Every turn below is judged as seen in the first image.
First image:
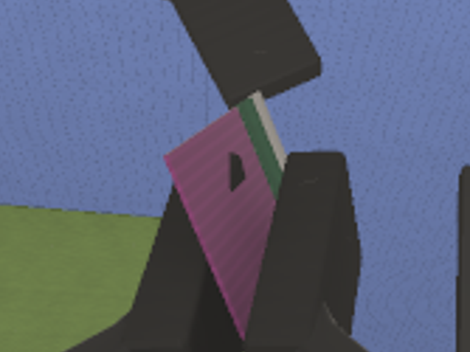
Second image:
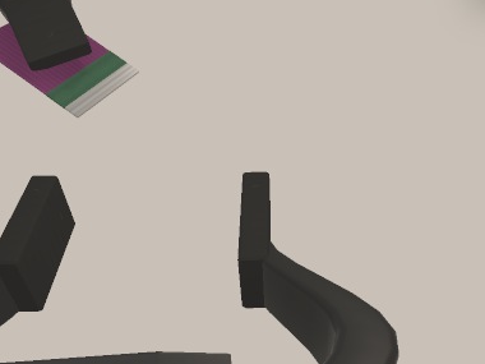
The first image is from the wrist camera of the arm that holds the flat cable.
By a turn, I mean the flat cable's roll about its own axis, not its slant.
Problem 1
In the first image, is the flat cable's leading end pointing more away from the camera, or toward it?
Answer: Away
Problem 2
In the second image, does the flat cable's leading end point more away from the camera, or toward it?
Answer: Toward
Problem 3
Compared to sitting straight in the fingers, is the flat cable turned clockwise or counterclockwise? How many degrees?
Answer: 18 degrees counterclockwise
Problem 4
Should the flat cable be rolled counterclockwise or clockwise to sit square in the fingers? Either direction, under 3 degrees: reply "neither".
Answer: Clockwise
